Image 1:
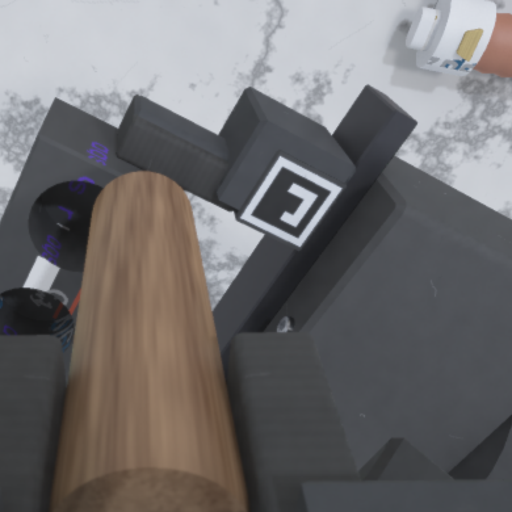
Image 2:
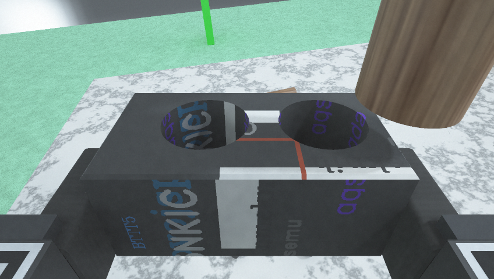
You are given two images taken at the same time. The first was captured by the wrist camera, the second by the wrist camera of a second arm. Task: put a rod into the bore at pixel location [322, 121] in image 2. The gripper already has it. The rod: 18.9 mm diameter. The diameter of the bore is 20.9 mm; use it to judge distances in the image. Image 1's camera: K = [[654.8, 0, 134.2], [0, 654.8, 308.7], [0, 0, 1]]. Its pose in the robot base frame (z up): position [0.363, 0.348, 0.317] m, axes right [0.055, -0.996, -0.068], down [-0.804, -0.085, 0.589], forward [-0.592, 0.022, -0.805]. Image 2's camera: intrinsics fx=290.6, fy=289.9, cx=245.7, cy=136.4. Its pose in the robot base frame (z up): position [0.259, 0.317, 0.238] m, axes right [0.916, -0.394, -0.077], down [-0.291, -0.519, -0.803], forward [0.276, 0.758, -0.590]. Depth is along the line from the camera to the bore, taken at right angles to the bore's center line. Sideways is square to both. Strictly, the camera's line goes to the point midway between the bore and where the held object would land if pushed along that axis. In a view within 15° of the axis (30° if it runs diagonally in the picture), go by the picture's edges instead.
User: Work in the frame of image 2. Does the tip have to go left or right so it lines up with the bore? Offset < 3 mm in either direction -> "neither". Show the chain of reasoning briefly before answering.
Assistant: Tip at [406, 99], bore at [322, 121]
Gap along the axis ≈ 11.0 mm
Pushed straight in, it lands at [389, 144]
Its miss has a component of 70.1 px right
Scale that way ≈ 4.71 px/mm
Offset = 70.1 / 4.71 = 14.9 mm
=> Left
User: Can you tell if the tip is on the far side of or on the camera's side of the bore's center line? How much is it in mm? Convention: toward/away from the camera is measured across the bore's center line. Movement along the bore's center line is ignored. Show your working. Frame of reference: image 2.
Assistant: Image 2: tip at [406, 99], bore at [322, 121]
Image 1: tip at [142, 219], bore at [78, 228]
Let g be the gap along the axis, d the offset away from image 2's camera, and s the offset to the right in image 2
s ≈ 14.9 mm
In image 2 it looks 6.7 mm out along the axis: 0.84 g + 0.54 d - 0.07 s = 6.7
In image 1 it looks -4.2 mm out along the axis: 0.44 g - 0.55 d - 0.71 s = -4.2
Solving: g = 11.0 mm, d = -2.8 mm
=> Camera's side, 2.8 mm
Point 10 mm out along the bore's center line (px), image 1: [73, 250]
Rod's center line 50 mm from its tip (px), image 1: [146, 383]
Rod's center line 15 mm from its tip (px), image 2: [440, 17]
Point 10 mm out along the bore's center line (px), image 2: [329, 83]
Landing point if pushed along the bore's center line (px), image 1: [143, 196]
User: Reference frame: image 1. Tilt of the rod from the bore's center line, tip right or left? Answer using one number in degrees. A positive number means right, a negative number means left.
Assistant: -1
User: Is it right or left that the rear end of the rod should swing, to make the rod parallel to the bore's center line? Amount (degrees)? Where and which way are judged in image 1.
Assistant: Left, 1°
